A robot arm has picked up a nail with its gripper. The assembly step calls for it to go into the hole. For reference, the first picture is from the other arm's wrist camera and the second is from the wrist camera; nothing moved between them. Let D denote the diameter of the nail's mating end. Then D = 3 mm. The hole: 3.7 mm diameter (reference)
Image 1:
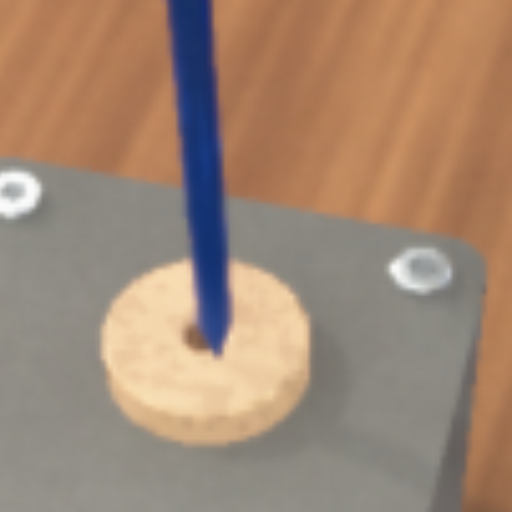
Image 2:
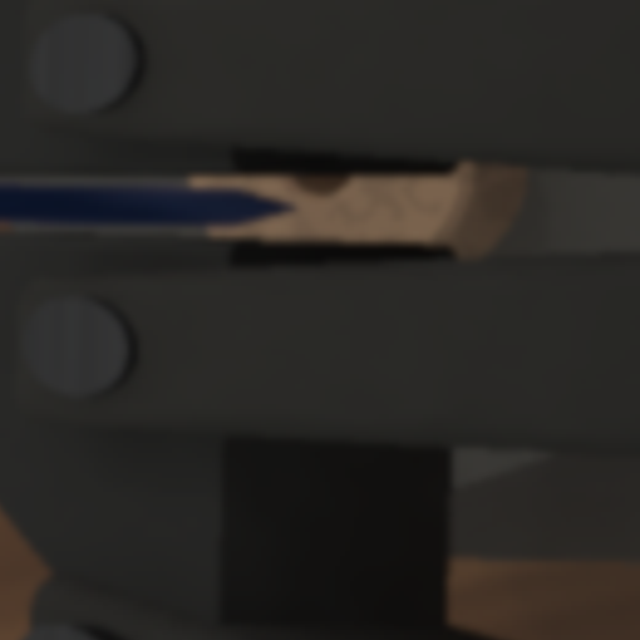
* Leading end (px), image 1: (218, 357)
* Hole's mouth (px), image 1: (206, 332)
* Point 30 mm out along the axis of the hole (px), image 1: (179, 31)
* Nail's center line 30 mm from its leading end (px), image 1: (193, 58)
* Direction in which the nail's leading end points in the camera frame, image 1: [-0.04, 0.50, 0.86]
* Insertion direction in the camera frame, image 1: [-0.04, 0.50, 0.86]
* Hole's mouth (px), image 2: (316, 170)
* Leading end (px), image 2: (293, 208)
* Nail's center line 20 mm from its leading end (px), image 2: (9, 204)
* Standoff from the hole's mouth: 0.2 mm
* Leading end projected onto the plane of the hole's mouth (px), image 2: (296, 208)
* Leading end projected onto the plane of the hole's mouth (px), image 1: (218, 359)
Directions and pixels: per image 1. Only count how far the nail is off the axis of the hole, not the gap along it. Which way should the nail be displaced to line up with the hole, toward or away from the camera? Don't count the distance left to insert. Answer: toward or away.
away
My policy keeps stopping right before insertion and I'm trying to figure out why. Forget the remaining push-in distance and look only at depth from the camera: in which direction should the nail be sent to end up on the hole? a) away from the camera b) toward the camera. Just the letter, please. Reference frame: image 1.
a
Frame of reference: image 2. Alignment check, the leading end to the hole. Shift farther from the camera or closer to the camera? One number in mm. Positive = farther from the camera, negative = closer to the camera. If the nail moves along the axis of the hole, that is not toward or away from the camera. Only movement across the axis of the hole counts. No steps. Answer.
-1.1
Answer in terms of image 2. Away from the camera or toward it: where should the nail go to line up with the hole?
Toward it
